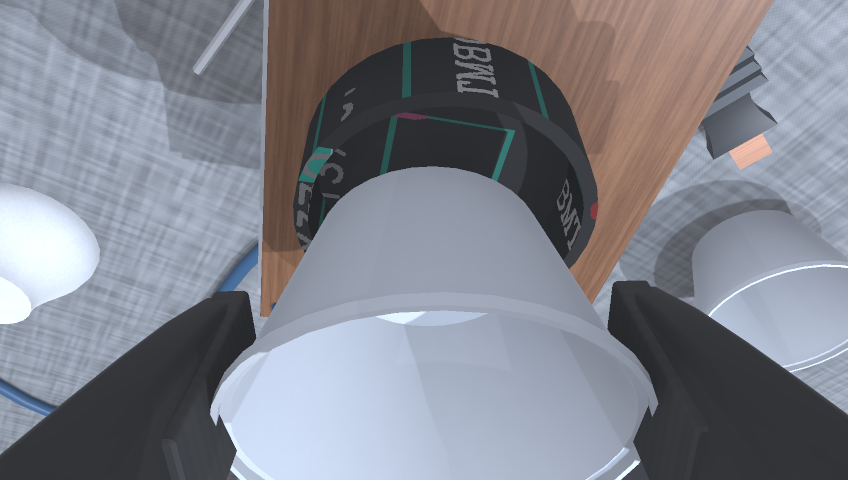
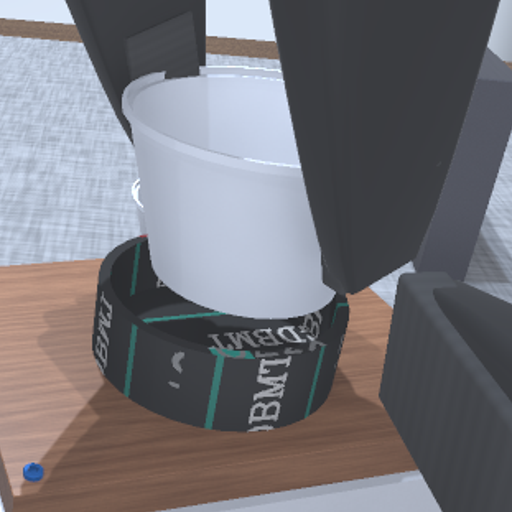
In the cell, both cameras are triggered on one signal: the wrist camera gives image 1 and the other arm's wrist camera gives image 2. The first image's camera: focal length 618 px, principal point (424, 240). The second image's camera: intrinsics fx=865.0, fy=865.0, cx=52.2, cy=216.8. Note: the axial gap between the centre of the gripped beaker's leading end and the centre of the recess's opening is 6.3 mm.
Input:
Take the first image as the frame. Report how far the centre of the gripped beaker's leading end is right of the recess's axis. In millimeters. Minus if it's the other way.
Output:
-3
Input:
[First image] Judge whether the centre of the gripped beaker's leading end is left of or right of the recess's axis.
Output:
Left
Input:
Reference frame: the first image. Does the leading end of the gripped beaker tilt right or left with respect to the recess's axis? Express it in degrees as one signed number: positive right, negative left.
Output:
0
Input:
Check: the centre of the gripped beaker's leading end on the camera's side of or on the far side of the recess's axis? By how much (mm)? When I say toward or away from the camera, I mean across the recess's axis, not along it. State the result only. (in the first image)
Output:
Far side, 2 mm
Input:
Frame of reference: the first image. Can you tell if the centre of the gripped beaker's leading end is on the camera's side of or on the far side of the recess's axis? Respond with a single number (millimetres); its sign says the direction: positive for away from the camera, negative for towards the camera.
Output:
2
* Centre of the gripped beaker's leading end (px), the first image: (429, 255)
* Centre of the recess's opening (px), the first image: (445, 225)
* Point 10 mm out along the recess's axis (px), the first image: (447, 259)
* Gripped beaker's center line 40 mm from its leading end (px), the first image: (434, 439)
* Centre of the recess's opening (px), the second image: (221, 285)
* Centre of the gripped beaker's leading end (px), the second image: (242, 268)
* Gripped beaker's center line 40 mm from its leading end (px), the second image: (270, 114)
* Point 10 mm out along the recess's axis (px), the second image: (227, 250)
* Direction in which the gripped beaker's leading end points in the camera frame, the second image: [-0.06, 0.89, 0.44]
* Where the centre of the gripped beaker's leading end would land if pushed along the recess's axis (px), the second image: (238, 290)
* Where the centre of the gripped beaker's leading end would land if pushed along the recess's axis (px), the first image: (429, 234)
